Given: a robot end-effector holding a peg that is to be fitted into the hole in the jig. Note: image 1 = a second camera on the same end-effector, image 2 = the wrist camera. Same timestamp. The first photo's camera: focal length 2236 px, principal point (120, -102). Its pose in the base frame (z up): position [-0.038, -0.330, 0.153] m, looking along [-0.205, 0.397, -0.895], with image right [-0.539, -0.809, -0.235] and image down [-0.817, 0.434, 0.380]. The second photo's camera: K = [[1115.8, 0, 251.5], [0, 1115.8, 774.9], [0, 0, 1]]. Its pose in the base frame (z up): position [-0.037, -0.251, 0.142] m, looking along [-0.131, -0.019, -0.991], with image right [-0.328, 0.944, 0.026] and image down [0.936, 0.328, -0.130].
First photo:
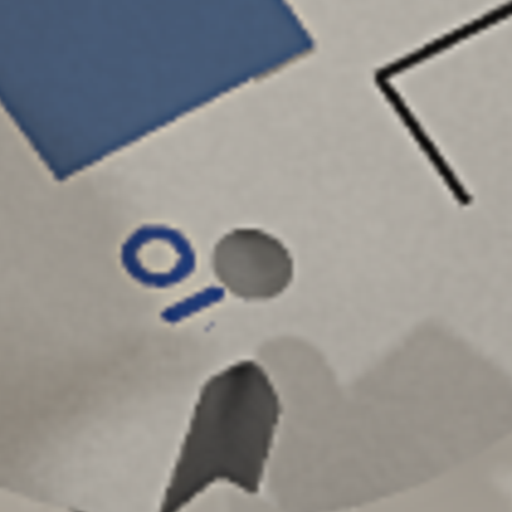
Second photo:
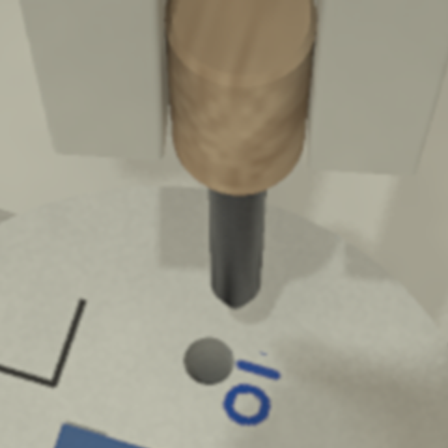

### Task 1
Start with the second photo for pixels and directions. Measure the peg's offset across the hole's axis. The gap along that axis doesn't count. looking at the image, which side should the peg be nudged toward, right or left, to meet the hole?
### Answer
left

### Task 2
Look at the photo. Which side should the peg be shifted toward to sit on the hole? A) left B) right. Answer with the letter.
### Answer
A

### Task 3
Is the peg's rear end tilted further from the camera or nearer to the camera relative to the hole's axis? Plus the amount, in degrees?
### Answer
0°

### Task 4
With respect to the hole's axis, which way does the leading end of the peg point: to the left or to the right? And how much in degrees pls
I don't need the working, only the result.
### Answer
0°

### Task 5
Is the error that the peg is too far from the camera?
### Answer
Yes

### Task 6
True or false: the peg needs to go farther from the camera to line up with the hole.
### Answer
False
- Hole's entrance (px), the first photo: (252, 264)
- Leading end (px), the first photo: (248, 376)
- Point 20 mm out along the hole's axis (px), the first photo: (185, 456)
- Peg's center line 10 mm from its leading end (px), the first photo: (216, 476)
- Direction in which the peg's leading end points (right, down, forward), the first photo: [0.24, -0.38, 0.89]
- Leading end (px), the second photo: (235, 298)
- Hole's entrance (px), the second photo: (208, 361)
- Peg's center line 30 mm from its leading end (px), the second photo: (240, 64)
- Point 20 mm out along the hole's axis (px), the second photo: (205, 243)
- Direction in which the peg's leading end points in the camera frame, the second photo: [-0.03, 0.13, 0.99]
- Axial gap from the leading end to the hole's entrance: 0.0061 m
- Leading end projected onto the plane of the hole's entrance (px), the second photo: (234, 331)
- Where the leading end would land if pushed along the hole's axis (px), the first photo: (266, 321)

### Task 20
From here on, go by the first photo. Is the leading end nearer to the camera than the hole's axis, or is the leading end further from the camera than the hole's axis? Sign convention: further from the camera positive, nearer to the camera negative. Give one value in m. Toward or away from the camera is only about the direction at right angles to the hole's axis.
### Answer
+0.0037

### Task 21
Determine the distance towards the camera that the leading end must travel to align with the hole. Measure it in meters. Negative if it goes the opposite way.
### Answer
+0.0037
